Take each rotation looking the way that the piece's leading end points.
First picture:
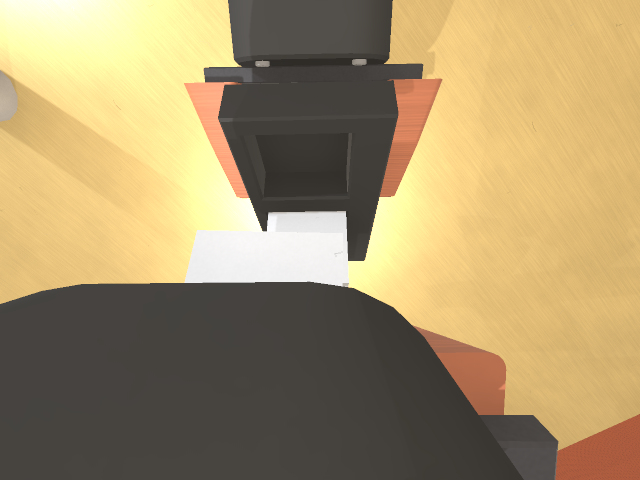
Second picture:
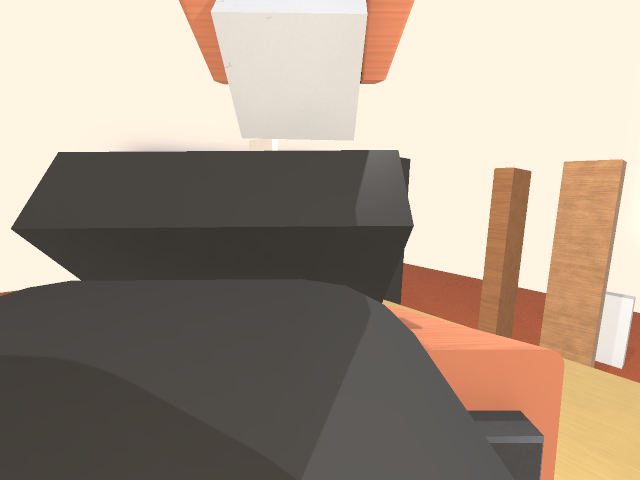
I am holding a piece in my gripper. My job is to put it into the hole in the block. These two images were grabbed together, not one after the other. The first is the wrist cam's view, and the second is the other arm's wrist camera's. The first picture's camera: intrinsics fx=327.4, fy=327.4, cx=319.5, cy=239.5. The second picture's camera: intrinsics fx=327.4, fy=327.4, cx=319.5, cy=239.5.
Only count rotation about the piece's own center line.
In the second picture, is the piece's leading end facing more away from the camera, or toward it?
toward
